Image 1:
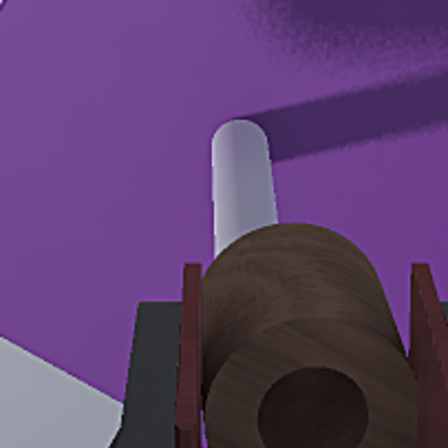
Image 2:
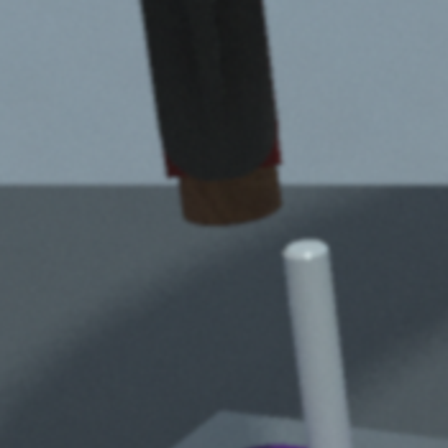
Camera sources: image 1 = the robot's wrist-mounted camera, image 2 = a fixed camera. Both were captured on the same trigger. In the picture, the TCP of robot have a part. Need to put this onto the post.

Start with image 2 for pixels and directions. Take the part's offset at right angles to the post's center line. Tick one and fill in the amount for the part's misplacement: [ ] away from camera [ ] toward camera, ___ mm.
Away from camera, 2.5 mm
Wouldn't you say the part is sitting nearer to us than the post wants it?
No
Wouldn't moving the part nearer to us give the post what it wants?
Yes
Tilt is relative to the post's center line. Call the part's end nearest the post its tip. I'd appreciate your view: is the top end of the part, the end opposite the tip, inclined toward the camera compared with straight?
No
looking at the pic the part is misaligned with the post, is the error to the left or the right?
to the left
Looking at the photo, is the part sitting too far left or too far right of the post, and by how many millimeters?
Too far left, 11.4 mm
